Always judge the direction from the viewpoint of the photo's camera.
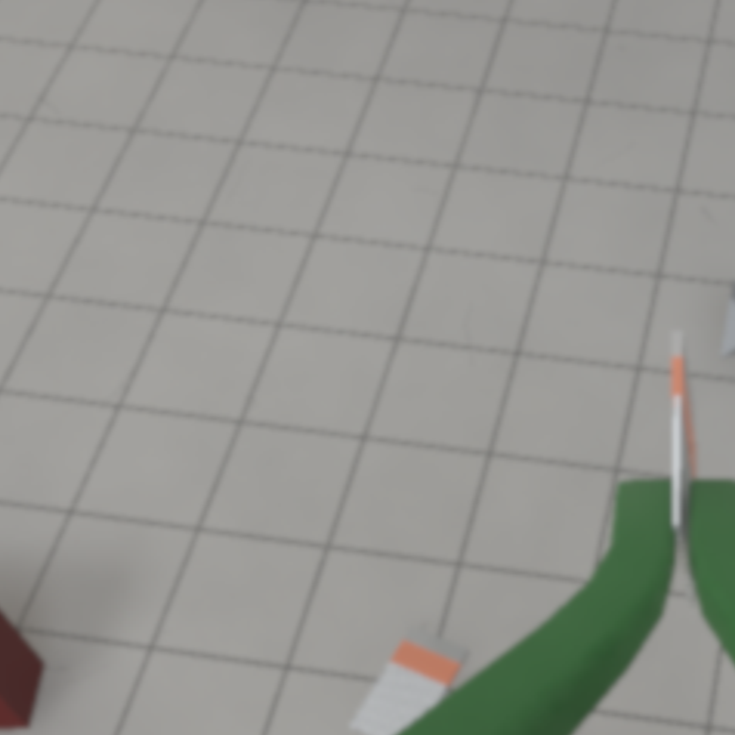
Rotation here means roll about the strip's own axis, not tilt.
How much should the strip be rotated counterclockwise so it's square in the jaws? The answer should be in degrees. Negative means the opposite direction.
-6
